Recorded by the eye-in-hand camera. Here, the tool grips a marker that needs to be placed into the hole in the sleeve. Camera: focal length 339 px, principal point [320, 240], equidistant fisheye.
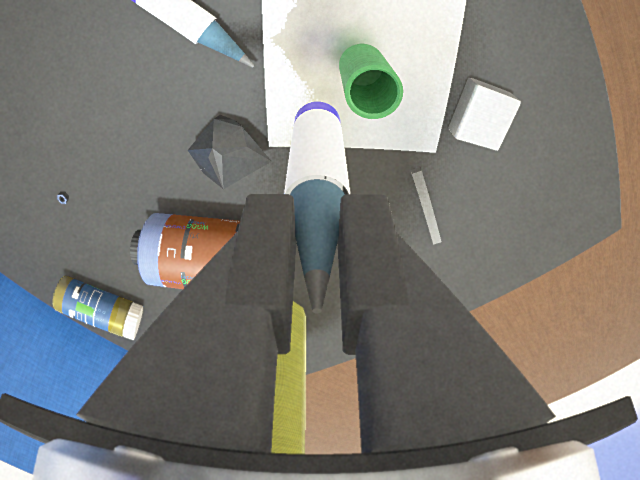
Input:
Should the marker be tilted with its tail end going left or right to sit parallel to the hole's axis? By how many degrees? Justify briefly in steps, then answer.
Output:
Leading end at [317, 121]
50 mm back along its center line: [317, 199]
If it were straight, that would be at [317, 199]
The difference has a component of 0.0 px right
At about 3.7 px/mm, that's 0.0 / 3.7 = 0.0 mm
Its tail end leans asin(0.0 / 50) = 0° that way
Answer: 0°
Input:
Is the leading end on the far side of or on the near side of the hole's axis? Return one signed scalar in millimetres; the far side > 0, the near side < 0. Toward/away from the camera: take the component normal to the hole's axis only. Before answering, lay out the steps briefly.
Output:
Leading end at [317, 121], hole at [374, 92]
Gap along the axis ≈ 18.9 mm
Pushed straight in, it lands at [317, 104]
Its miss has a component of 0.6 px to the far side
Scale that way ≈ 2.11 px/mm
Offset = 0.6 / 2.11 = 0.3 mm
Answer: +0.3
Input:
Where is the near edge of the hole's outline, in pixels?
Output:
[370, 70]
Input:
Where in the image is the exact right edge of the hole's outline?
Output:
[397, 89]
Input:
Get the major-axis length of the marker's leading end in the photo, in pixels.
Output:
41 px
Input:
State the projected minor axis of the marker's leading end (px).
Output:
36 px
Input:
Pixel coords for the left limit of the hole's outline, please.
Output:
[350, 96]
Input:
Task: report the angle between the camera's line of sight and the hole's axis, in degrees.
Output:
21°
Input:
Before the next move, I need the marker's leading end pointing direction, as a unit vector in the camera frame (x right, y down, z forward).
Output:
[-0.01, -0.70, 0.71]
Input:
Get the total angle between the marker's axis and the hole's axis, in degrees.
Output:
0°
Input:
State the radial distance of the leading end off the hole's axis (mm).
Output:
25.3 mm
